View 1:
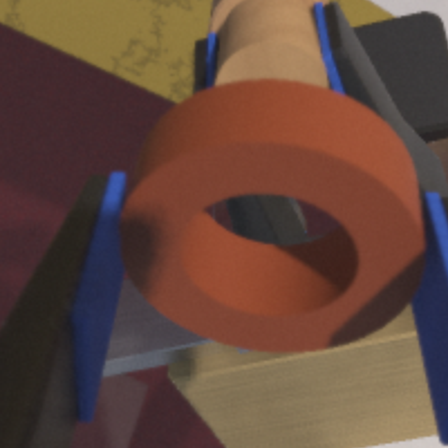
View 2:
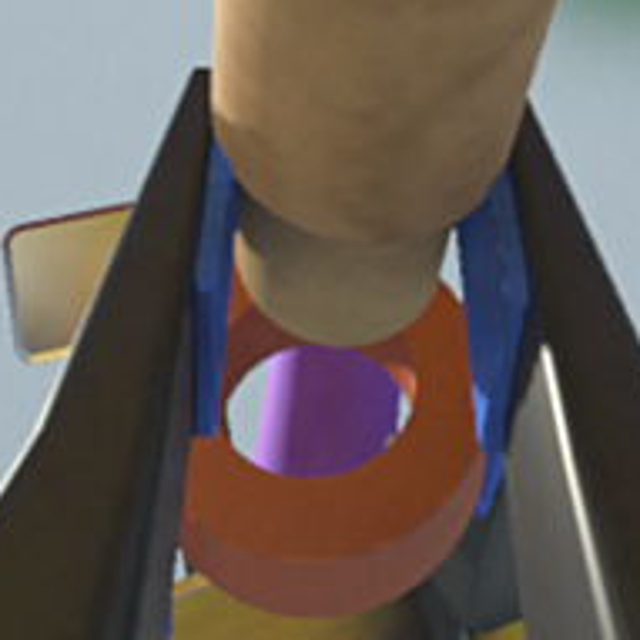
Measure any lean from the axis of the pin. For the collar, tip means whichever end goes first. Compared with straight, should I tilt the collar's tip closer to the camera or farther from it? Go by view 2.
Closer to the camera.
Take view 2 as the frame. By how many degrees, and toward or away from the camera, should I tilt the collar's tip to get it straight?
6 degrees, toward the camera.
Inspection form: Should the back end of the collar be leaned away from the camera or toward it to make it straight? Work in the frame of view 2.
The back end should be leaned 6° away from the camera.
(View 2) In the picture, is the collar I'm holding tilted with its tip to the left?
Yes
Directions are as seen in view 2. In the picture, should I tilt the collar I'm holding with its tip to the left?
No
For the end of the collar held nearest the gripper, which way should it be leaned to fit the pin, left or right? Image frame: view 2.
left
